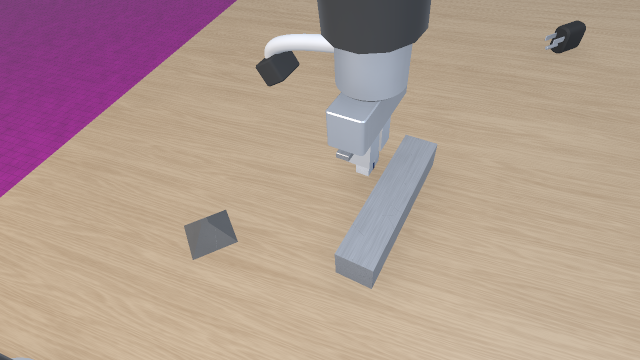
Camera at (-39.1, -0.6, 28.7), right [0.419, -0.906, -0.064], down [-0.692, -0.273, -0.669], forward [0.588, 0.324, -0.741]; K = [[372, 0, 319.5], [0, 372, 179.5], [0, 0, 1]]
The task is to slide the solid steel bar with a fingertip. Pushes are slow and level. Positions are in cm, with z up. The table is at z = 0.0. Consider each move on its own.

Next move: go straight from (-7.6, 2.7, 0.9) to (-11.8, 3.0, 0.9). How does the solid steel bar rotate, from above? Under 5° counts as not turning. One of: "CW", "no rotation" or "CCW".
no rotation

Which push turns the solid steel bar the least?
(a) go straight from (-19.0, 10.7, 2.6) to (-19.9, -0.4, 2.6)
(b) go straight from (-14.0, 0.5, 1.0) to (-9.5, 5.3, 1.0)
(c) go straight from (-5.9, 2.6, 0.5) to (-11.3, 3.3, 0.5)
(c)

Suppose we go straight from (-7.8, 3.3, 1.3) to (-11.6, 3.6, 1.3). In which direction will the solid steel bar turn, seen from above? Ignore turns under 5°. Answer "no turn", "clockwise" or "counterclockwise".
no turn

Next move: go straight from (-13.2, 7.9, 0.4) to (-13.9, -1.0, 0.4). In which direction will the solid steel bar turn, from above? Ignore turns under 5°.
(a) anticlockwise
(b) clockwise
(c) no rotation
b

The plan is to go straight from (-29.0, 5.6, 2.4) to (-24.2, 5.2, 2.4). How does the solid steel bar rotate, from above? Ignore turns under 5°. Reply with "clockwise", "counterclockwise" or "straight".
straight
